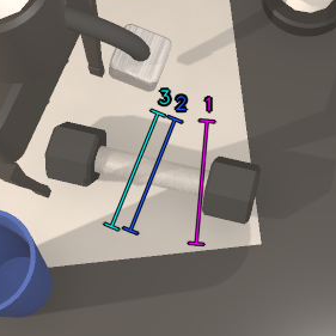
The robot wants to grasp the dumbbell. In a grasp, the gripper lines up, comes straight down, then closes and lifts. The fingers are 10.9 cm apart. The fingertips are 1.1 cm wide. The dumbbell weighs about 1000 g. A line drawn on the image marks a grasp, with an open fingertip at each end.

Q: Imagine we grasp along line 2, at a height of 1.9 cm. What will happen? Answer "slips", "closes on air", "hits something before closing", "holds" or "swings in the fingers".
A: holds
